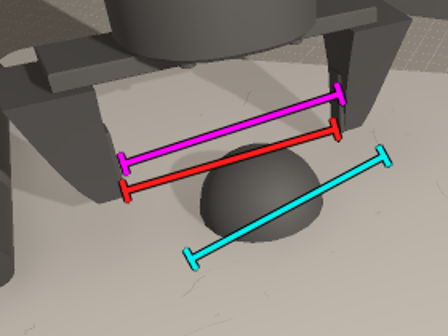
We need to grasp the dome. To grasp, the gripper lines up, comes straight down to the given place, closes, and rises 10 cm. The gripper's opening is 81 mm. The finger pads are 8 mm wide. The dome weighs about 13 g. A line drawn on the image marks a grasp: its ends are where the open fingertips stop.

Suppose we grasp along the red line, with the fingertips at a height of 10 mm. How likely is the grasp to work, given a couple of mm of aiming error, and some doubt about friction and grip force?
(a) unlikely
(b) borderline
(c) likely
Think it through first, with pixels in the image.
Open fingertips: (125, 191) and (335, 129)
Way in: clear.
The fingers overlap it by 7 mm from their tips.
They meet a corner or a slope.
That's too steep for friction to hold.
Answer: a
